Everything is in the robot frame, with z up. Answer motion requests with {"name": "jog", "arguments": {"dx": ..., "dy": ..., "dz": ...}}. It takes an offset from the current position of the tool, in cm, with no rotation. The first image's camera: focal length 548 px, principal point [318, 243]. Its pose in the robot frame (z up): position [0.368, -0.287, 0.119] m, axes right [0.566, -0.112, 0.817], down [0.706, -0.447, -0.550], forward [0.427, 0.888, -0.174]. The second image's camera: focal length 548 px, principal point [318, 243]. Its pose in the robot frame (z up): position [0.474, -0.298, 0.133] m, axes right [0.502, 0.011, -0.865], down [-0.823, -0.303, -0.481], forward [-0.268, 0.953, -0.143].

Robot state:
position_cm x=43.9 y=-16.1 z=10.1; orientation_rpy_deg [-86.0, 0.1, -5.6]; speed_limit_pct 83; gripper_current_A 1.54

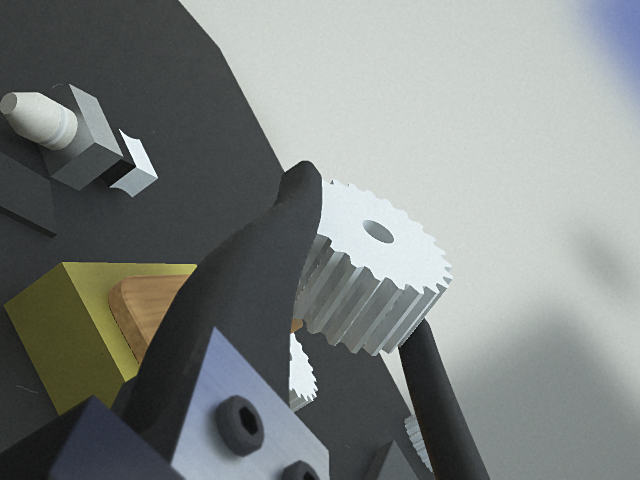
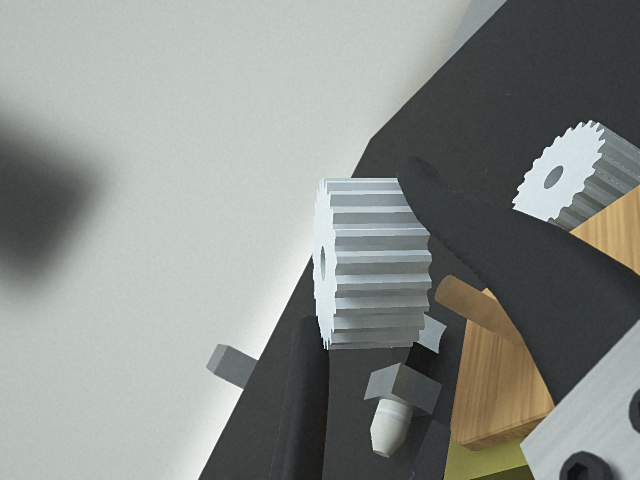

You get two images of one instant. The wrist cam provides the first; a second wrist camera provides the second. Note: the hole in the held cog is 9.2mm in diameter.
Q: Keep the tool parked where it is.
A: {"name": "jog", "arguments": {"dx": 0.0, "dy": 0.0, "dz": 0.0}}
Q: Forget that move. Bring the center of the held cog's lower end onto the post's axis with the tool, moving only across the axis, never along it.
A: {"name": "jog", "arguments": {"dx": -0.1, "dy": 0.1, "dz": 0.0}}
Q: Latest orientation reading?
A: [-86.0, 0.1, -5.6]
